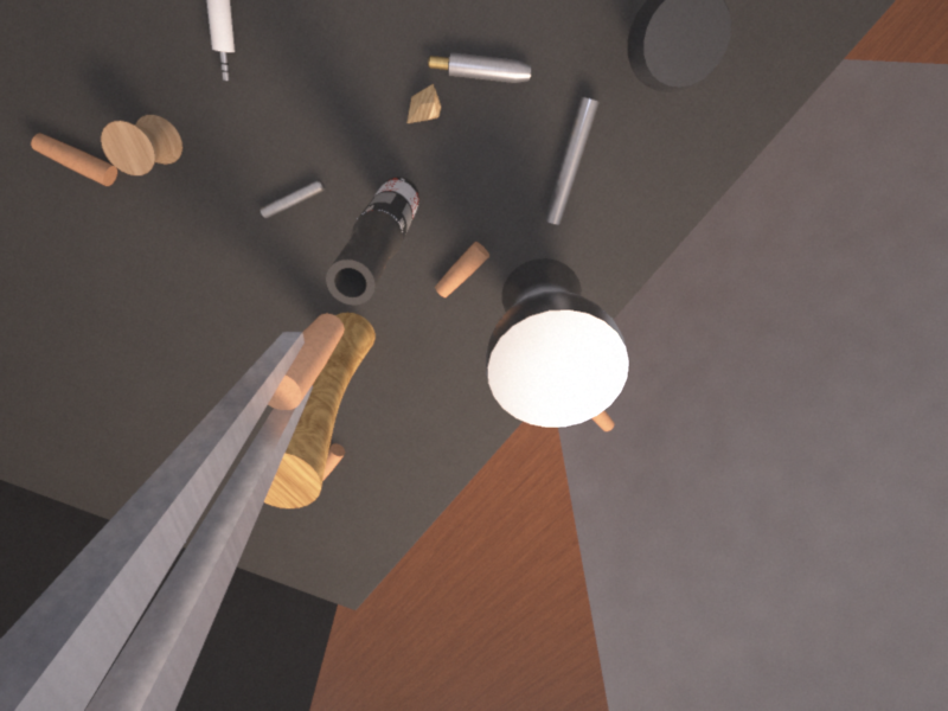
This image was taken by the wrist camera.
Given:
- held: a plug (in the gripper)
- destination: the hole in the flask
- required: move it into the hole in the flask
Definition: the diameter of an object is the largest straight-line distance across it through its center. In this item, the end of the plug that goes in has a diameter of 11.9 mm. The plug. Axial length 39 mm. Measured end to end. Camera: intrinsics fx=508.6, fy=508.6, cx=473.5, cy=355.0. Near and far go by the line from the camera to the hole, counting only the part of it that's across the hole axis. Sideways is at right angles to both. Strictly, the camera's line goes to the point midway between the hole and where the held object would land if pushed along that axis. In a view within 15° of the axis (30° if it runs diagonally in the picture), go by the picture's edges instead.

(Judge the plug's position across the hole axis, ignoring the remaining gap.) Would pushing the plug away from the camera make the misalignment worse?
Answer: Yes
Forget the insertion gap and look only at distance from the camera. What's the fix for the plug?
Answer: Move it toward the camera.
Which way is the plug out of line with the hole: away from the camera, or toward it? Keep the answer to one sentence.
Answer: It is out of line away from the camera.
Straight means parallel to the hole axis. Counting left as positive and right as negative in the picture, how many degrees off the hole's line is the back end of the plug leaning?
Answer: 5°
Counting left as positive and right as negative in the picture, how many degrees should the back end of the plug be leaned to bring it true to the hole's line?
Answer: -5°
